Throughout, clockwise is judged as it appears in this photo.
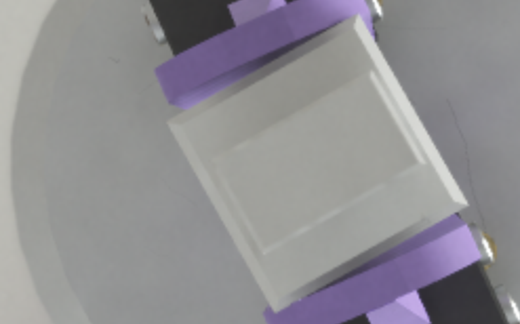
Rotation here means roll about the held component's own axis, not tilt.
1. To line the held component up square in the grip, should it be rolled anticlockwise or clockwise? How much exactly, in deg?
5° clockwise

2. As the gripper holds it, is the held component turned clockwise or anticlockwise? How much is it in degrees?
5° anticlockwise
